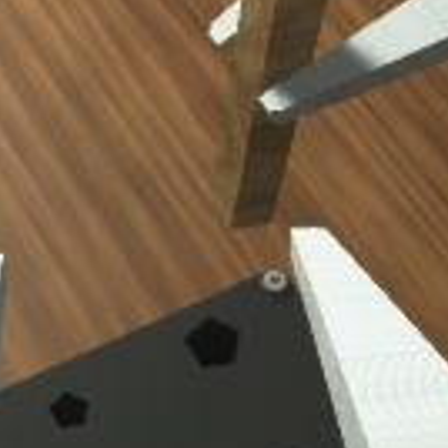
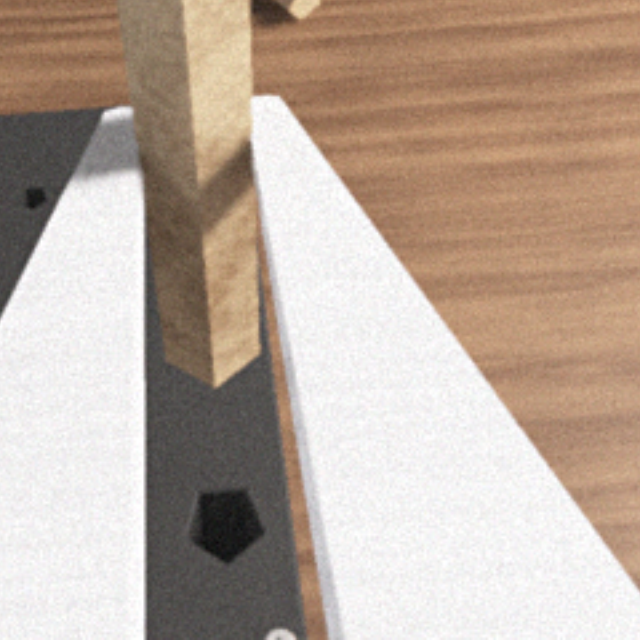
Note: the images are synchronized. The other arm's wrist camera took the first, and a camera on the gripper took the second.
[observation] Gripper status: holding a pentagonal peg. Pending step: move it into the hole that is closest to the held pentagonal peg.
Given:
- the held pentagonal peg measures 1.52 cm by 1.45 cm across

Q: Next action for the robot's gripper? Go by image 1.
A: It's lined up and straight, so slide it straight in.
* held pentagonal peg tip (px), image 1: (244,203)
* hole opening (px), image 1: (214,343)
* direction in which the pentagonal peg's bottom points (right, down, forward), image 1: [-0.04, 0.59, 0.81]
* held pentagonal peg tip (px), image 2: (211,343)
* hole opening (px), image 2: (223,522)
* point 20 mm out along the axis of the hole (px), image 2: (220,477)
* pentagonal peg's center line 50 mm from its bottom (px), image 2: (194,139)
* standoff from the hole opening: 67 mm
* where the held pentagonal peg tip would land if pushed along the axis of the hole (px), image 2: (224,523)
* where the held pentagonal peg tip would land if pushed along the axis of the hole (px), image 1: (214,343)
